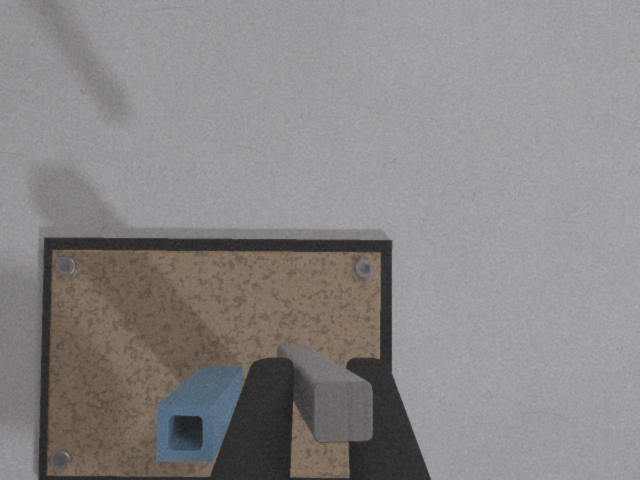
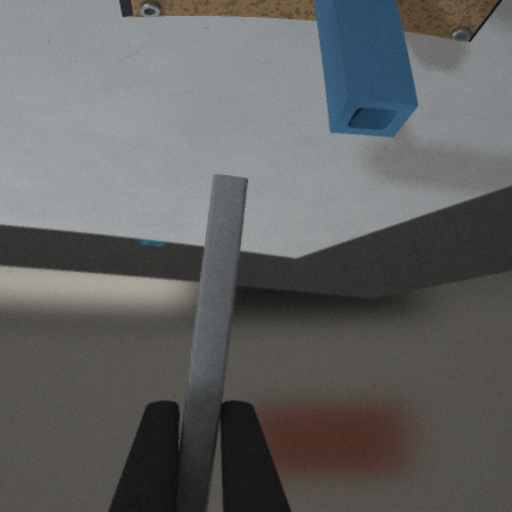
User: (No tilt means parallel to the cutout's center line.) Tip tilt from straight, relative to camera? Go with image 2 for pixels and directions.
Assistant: 2° toward the camera.
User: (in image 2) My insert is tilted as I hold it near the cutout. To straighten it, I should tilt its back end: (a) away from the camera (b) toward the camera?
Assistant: b
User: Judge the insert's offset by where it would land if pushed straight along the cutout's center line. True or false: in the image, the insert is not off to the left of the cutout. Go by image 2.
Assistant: False
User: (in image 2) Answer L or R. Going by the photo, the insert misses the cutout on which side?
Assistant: L
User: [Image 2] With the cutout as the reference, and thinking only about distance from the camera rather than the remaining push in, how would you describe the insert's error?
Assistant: Further from the camera than the target
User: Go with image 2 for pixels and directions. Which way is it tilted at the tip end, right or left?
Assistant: right
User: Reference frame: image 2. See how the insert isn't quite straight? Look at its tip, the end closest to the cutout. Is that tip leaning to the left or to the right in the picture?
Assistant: Right
